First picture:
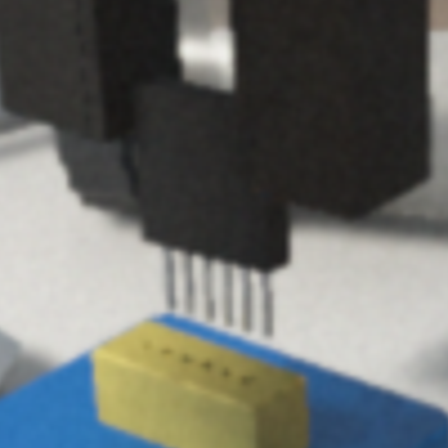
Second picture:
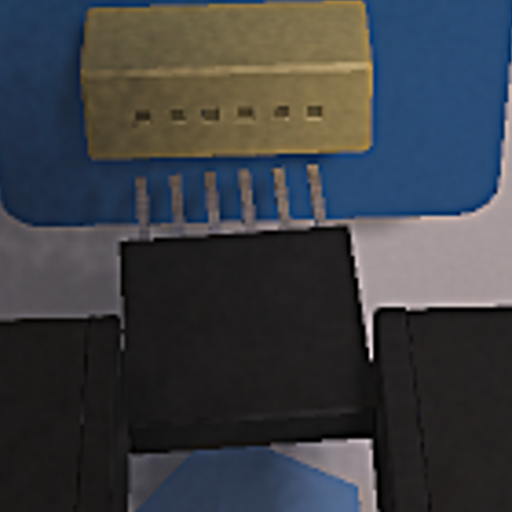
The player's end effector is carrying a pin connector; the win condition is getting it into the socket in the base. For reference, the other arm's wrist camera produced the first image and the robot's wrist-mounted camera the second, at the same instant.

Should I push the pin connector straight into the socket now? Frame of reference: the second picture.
No. Tilt the pin connector's back end 3 degrees left and 6 degrees towards the camera, pivoting on its tip. Shift the pin connector 3.2 mm towards the camera. Then push it straight in.
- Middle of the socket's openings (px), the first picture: (198, 361)
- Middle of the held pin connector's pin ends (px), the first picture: (219, 323)
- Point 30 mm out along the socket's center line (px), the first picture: (176, 72)
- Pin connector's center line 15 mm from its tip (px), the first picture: (212, 176)
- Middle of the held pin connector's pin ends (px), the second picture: (226, 174)
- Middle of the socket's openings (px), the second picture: (227, 115)
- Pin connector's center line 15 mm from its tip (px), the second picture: (243, 334)
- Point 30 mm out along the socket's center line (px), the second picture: (234, 424)
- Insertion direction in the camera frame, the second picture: [0.00, -0.67, 0.74]
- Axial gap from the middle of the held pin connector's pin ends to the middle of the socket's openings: 3.0 mm
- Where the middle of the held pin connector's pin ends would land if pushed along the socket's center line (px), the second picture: (226, 148)
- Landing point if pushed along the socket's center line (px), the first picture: (220, 349)
